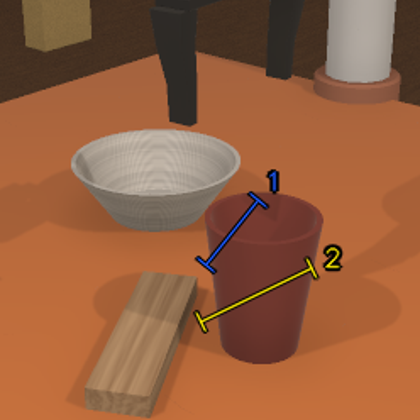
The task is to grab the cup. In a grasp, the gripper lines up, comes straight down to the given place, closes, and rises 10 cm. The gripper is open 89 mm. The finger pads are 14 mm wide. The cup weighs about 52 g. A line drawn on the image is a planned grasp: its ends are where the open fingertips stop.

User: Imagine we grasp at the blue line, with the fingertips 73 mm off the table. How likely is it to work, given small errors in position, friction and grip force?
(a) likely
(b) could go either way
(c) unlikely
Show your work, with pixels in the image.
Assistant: Open fingertips: (206, 265) and (258, 200)
Way in: clear.
The fingers overlap it by 12 mm from their tips.
Width at the pads: 62 mm
Once gripped, the pads press on it about 20° from head-on.
Weight: about 52 g
Center of mass: (261, 284), 18 mm horizontally from the middle of where it's gripped
The pads can hold that.
Answer: a
